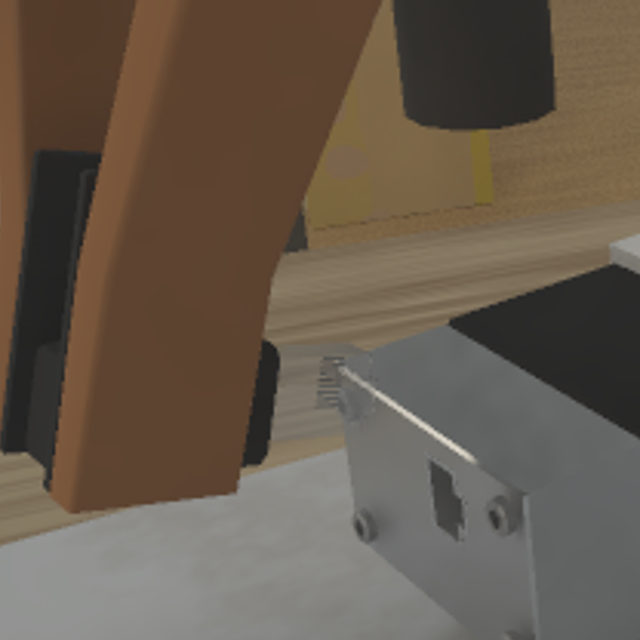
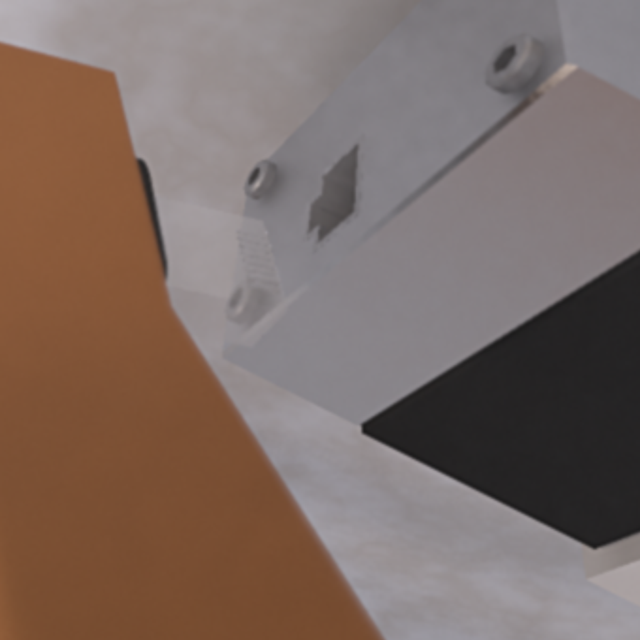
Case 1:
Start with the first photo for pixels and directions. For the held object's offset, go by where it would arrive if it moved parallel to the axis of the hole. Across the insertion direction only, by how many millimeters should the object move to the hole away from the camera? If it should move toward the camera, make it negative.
+9.6 mm
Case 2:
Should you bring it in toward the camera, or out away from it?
Out away from it
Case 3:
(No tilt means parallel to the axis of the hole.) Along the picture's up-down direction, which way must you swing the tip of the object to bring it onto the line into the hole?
Upward
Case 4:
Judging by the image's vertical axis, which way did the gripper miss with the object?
Up
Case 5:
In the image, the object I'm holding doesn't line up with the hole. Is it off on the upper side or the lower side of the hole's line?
upper
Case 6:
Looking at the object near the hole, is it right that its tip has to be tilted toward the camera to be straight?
Yes
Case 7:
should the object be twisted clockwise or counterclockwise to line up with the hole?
clockwise
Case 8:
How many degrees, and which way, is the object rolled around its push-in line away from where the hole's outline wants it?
4.0° counterclockwise.
